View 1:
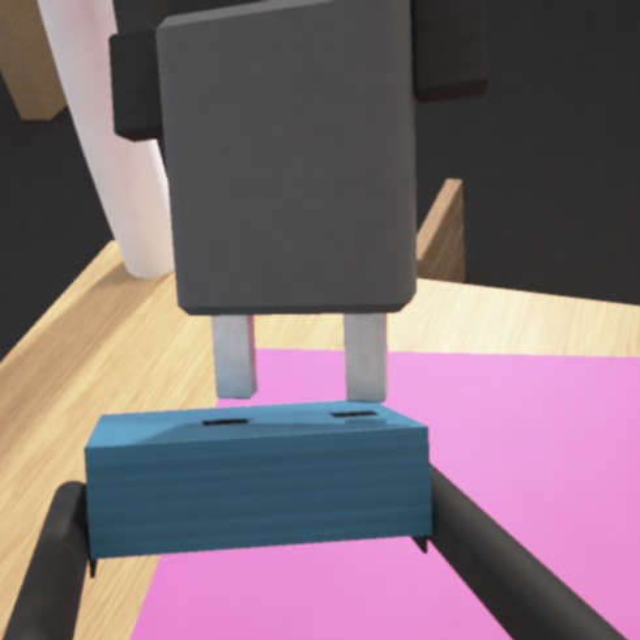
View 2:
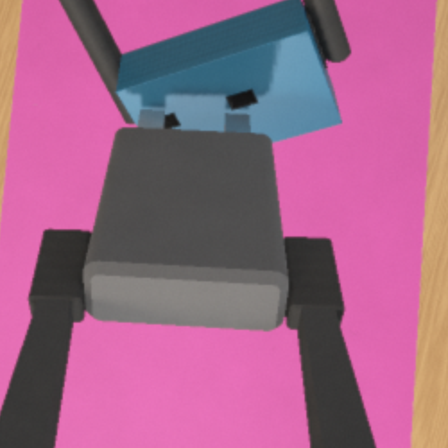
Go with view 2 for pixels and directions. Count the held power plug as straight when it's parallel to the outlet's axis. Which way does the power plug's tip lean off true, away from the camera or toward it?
Away
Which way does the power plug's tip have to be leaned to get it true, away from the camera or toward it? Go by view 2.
Toward
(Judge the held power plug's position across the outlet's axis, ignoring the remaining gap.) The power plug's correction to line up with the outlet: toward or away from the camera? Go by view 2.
Away
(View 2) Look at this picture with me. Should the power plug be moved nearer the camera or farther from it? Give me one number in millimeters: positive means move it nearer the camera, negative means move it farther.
-1.0 mm
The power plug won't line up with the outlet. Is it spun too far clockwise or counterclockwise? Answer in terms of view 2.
It's spun 24° too far clockwise.
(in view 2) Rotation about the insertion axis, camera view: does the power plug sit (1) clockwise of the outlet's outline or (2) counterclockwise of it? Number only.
1
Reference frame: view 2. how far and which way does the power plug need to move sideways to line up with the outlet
2.2 mm right
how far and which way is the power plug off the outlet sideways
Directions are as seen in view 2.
2.2 mm left
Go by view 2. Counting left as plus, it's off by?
2.2 mm
